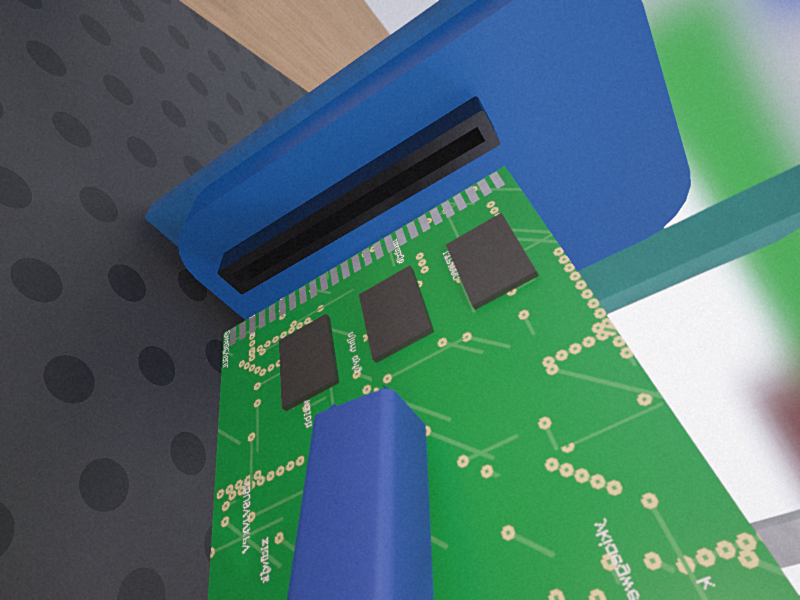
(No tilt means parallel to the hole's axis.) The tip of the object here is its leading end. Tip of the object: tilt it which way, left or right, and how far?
8.5° to the right
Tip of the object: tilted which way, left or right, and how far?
8.5° to the left
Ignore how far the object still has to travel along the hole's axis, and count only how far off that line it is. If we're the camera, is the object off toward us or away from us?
toward us
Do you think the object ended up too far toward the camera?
Yes
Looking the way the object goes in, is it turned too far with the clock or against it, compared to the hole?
With it
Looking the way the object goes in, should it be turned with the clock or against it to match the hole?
Against it
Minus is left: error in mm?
1.8 mm
